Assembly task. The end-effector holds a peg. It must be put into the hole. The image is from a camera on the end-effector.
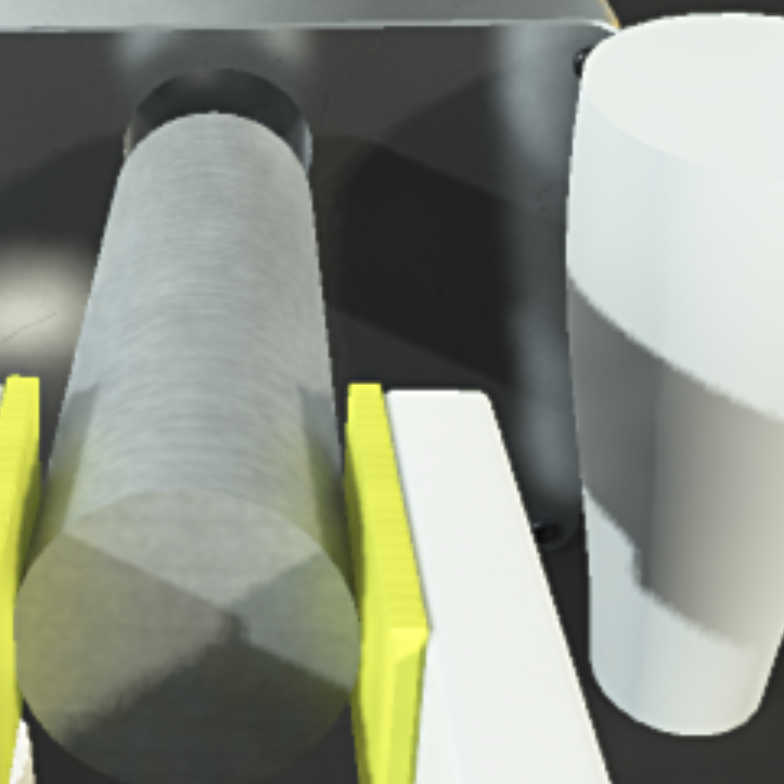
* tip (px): (212, 207)
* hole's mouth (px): (217, 151)
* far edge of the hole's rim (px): (217, 231)
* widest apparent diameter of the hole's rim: 187 px
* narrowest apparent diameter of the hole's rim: 162 px
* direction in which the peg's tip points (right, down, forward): [0.02, -0.28, 0.96]
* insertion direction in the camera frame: [0.00, -0.46, 0.89]
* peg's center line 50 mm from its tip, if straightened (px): (210, 510)
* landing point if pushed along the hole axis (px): (213, 146)
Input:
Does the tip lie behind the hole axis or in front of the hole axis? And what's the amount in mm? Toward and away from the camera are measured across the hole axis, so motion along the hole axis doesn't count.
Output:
in front, 0.7 mm
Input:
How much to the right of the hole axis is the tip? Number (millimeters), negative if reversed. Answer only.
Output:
-0.5
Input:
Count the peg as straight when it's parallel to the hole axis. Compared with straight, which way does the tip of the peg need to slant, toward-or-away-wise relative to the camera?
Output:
Toward the camera
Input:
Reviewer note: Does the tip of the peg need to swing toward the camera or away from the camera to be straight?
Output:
The tip needs to swing 11° toward the camera.
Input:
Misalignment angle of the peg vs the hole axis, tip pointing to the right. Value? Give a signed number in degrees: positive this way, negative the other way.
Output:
1
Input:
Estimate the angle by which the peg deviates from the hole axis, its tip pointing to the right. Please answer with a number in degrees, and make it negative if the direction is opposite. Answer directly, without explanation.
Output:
1
